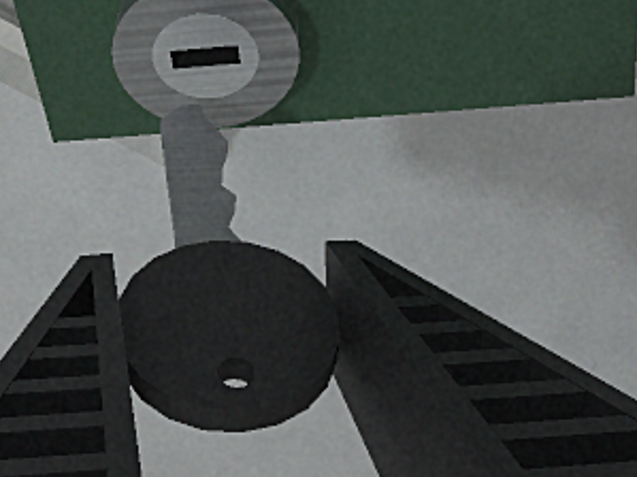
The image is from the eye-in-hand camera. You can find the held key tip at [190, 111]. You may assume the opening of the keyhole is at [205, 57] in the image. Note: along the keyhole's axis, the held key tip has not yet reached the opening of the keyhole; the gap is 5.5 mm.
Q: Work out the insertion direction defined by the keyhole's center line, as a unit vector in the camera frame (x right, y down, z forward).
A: [0.05, -0.58, 0.81]

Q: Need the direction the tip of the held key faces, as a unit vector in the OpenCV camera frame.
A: [-0.10, -0.55, 0.83]

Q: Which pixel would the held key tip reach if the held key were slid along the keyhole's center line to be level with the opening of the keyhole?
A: [192, 86]

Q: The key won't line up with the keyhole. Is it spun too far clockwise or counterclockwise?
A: It's spun 10° too far clockwise.

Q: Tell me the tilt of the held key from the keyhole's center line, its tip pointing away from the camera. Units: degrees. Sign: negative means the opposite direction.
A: 3

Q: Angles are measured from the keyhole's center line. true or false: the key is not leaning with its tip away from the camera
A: false

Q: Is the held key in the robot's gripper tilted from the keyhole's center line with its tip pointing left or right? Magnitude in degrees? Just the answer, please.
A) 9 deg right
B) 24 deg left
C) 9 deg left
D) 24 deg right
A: C

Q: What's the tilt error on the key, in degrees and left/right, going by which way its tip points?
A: 9° left

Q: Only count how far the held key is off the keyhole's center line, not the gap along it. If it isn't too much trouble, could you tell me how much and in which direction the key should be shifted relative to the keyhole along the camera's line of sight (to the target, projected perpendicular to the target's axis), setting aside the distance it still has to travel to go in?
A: 5.5 mm toward the camera

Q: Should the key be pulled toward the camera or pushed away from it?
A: pulled

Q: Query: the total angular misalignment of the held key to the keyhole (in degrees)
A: 9 deg
